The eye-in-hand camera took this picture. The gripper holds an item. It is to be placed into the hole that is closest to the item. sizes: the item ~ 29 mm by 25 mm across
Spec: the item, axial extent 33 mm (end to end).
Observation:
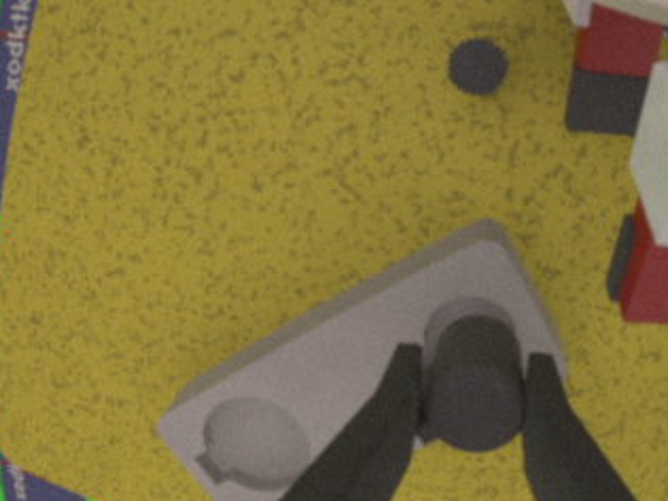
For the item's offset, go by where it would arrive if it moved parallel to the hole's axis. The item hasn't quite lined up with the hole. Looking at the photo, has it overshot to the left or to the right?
It has overshot to the right.

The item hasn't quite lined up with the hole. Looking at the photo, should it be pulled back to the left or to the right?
It should be pulled back to the left.

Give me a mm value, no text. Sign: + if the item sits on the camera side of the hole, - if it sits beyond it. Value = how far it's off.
1.3

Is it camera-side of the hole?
Yes.
